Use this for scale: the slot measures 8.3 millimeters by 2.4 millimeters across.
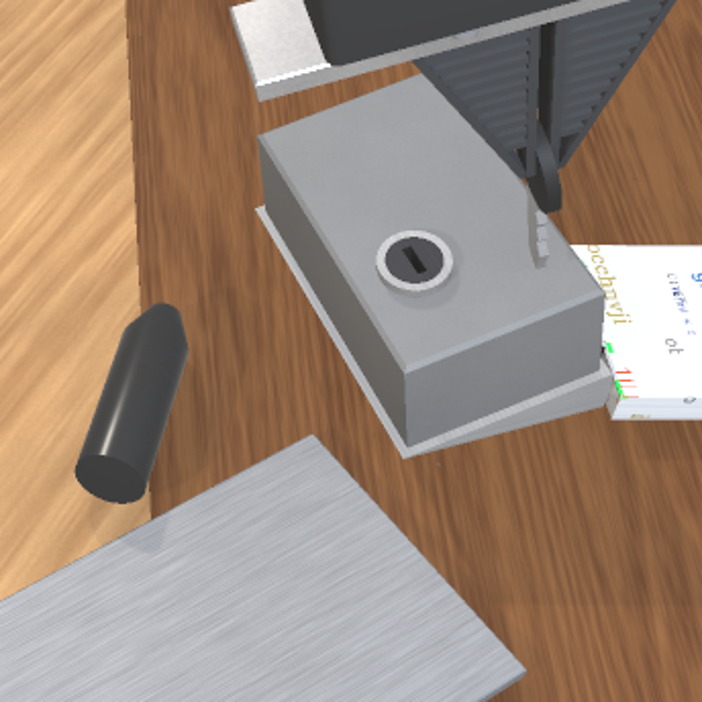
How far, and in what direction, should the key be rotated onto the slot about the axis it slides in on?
10.3 degrees counterclockwise

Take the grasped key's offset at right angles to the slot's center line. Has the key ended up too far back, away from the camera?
No

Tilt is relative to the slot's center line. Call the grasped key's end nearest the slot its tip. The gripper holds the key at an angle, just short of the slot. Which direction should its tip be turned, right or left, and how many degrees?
Left, 2.2 degrees

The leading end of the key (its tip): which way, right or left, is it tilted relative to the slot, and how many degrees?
Right, 2.2°

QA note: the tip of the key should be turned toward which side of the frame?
Left

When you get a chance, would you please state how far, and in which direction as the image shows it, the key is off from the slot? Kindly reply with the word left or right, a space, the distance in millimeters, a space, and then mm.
right 28.8 mm

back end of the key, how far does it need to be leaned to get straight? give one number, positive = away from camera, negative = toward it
+5.3°
